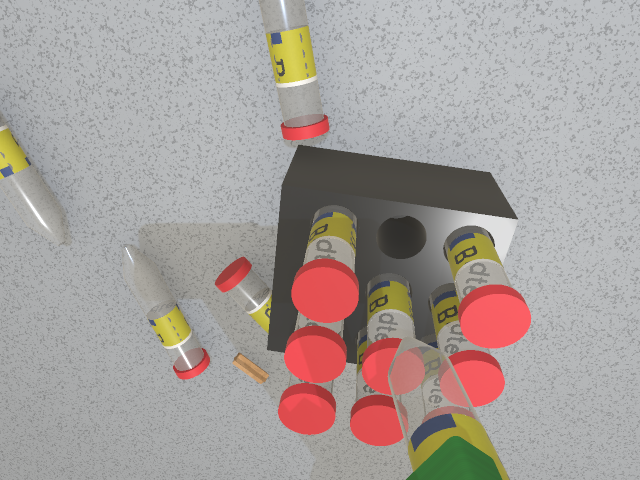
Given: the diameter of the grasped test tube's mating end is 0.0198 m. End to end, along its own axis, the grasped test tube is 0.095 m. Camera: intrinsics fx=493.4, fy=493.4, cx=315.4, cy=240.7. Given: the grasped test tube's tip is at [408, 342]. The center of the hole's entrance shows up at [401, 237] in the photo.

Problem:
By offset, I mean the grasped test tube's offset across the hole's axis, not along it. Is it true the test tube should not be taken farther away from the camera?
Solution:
Yes
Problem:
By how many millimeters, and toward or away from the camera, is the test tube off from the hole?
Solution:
5.5 mm away from the camera.
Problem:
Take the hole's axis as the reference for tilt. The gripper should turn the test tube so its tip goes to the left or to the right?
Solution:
So the tip goes to the right.
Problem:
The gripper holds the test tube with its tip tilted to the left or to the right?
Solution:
The tip is tilted to the left.
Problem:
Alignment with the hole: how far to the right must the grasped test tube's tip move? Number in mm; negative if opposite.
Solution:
+1.8
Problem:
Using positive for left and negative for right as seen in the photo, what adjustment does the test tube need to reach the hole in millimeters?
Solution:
-1.8 mm
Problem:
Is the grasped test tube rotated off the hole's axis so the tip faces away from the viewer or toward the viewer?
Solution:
Away
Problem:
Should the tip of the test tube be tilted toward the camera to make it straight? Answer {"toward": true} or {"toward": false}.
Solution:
{"toward": true}
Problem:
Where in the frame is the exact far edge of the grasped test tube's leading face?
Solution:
[408, 349]
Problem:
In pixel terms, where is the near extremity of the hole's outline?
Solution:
[398, 215]
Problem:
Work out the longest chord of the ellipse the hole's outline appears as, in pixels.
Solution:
50 px
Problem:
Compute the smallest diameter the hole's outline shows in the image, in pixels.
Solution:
44 px
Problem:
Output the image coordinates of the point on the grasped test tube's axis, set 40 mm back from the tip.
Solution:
[440, 426]
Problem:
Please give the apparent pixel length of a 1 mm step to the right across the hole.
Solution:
2.3
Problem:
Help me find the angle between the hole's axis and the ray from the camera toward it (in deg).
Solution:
28 degrees
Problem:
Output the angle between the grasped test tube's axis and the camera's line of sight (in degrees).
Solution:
34 degrees
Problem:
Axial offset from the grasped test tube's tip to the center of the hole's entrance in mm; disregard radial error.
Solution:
64.2 mm
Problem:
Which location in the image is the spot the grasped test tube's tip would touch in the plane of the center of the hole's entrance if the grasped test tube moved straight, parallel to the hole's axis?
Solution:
[398, 248]
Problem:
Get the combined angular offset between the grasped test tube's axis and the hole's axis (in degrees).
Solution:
11 degrees
